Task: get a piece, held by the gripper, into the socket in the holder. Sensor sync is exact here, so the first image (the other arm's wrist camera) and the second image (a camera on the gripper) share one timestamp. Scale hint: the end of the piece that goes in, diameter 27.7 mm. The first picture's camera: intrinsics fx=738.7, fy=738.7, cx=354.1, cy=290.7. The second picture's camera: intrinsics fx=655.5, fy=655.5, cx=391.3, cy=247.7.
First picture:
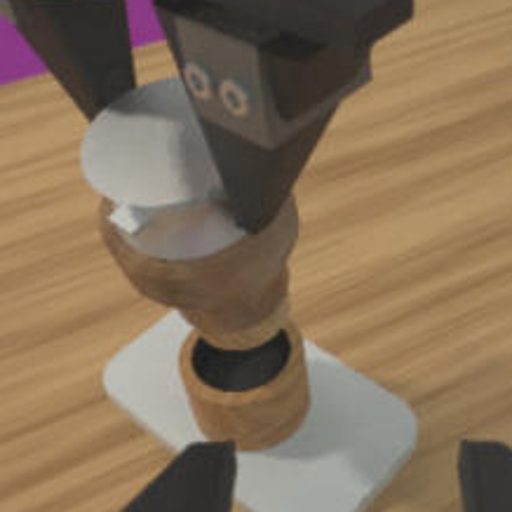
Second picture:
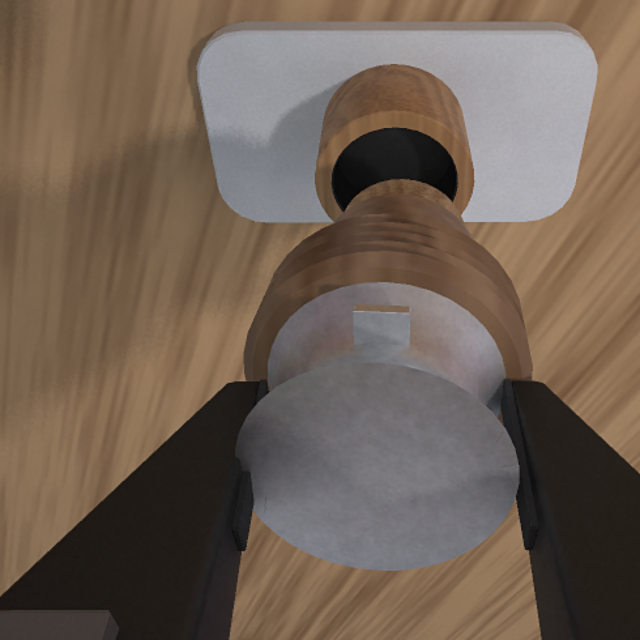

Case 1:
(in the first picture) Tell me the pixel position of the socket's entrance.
[241, 351]
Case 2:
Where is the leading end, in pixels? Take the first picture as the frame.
[242, 308]
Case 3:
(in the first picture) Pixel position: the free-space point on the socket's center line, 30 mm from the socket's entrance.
[224, 279]
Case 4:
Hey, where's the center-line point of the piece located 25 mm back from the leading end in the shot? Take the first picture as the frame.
[220, 258]
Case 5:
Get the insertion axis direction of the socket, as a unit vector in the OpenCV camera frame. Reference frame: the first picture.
[0.03, 0.69, 0.72]
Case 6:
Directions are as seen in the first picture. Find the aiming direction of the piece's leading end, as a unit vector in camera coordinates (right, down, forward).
[0.10, 0.53, 0.84]
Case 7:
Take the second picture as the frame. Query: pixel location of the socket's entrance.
[394, 184]
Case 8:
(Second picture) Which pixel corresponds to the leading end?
[402, 236]
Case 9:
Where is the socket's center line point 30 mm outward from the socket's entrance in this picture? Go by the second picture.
[396, 268]
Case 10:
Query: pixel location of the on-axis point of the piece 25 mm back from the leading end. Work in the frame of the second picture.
[395, 296]
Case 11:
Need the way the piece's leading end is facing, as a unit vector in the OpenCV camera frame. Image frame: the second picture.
[0.06, -0.46, 0.88]
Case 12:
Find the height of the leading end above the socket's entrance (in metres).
0.013
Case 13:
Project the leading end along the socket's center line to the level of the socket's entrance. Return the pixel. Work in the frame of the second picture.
[401, 201]
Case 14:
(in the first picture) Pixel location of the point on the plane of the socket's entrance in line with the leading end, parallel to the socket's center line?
[249, 338]
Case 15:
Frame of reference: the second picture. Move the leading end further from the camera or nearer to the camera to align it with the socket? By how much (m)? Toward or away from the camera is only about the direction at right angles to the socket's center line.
0.005 m nearer
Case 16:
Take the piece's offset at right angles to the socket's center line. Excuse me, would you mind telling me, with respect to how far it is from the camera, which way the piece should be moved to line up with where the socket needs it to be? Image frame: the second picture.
Nearer the camera
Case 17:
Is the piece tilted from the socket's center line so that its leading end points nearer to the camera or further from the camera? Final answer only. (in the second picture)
Further
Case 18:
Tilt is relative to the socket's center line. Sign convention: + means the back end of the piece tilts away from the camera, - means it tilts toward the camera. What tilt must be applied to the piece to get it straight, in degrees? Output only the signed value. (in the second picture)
+11
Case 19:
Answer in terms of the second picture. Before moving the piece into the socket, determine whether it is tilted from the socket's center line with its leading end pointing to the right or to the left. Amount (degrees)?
4° right
